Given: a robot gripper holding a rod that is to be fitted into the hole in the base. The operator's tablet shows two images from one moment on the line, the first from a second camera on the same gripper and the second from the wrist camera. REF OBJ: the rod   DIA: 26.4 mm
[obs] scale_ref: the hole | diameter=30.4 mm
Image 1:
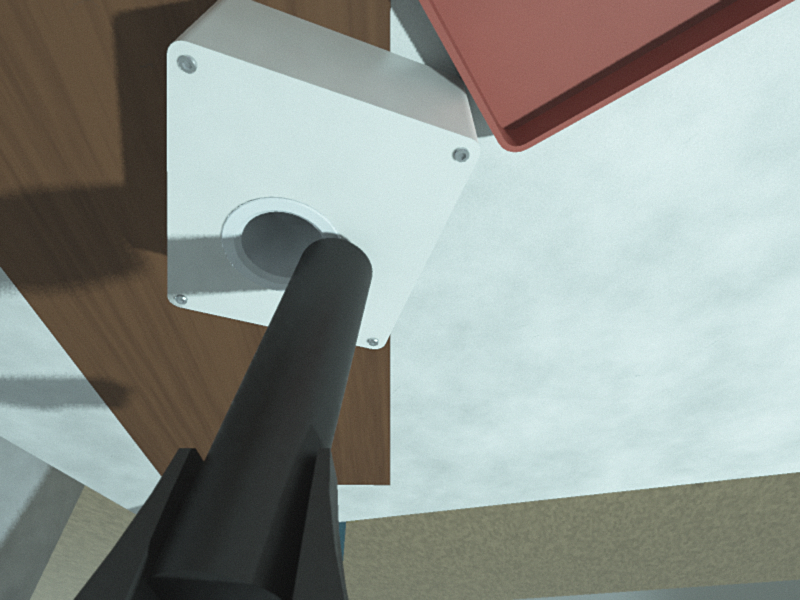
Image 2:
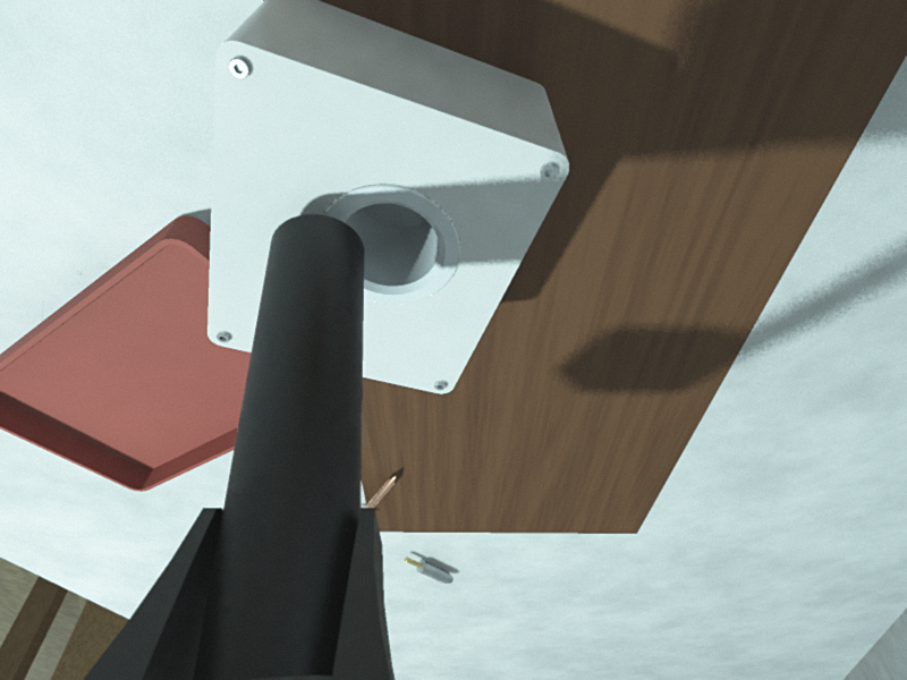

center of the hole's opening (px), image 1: (283, 250)
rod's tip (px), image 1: (336, 269)
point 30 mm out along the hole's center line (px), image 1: (266, 309)
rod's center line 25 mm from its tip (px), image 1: (320, 314)
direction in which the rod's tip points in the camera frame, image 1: [0.09, -0.61, 0.78]
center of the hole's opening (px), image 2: (388, 251)
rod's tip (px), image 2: (318, 250)
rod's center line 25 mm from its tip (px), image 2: (312, 315)
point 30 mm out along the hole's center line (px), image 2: (378, 318)
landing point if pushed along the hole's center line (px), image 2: (321, 239)
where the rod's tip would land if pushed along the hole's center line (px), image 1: (337, 259)
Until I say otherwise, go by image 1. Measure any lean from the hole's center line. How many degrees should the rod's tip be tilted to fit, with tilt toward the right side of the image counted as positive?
-7°
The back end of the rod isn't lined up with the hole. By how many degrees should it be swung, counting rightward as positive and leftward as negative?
+7°
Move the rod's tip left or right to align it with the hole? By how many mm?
20 mm left
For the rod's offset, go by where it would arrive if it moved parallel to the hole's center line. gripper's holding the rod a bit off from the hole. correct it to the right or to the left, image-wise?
to the left
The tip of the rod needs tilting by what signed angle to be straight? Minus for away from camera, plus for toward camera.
+5°
